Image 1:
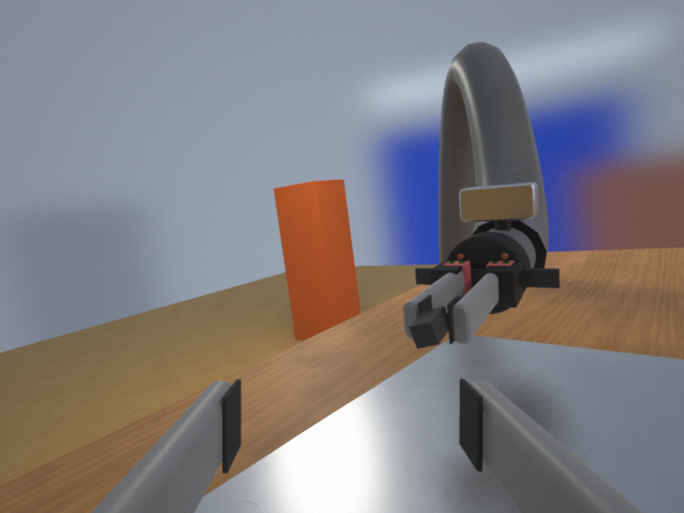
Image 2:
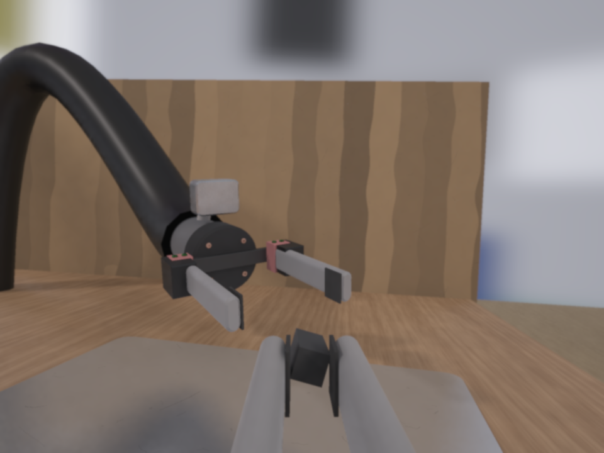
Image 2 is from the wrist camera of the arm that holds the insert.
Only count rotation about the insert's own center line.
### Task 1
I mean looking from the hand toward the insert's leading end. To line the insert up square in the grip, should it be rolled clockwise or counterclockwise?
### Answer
Counterclockwise
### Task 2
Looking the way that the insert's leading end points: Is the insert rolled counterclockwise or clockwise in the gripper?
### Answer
Clockwise
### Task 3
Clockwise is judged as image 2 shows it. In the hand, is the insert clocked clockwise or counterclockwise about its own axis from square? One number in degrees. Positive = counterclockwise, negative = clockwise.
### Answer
-17
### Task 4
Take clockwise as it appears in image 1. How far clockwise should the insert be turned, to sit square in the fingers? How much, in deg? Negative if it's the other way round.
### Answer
17
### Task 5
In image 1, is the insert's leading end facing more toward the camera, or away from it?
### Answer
Toward
